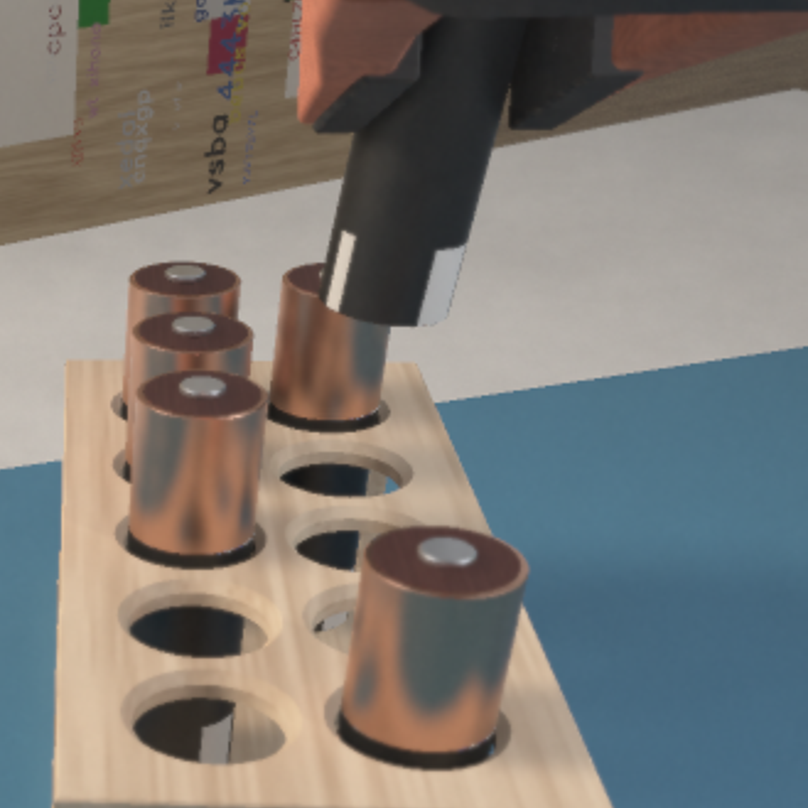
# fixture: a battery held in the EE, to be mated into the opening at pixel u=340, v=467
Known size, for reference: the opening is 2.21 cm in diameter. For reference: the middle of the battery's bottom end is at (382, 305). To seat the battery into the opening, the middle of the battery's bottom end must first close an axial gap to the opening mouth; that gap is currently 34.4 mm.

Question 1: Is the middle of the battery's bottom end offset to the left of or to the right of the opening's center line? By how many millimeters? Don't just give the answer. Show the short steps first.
Tip at (382, 305), opening at (340, 467)
Gap along the axis ≈ 34.4 mm
Pushed straight in, it lands at (354, 499)
Its miss has a component of 17.5 px right
Scale that way ≈ 5.77 px/mm
Offset = 17.5 / 5.77 = 3.0 mm
Answer: 3.0 mm right

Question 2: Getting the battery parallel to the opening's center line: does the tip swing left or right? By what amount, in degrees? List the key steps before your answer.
Tip at (382, 305)
30 mm back along its center line: (429, 112)
If it were straight, that would be at (410, 111)
The difference has a component of 19.4 px right
At about 6.78 px/mm, that's 19.4 / 6.78 = 2.9 mm
Its rear end leans asin(2.9 / 30) = 6° that way, so its tip points left
Answer: 6° right

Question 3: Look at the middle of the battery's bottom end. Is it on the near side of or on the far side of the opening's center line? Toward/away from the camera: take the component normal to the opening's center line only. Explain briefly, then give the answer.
Tip at (382, 305), opening at (340, 467)
Gap along the axis ≈ 34.4 mm
Pushed straight in, it lands at (354, 499)
Its miss has a component of 30.4 px to the near side
Scale that way ≈ 2.33 px/mm
Offset = 30.4 / 2.33 = 13.0 mm
Answer: near side

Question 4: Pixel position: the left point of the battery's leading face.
(317, 295)

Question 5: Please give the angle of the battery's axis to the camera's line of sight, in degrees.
73

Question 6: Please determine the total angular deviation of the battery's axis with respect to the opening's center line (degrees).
6
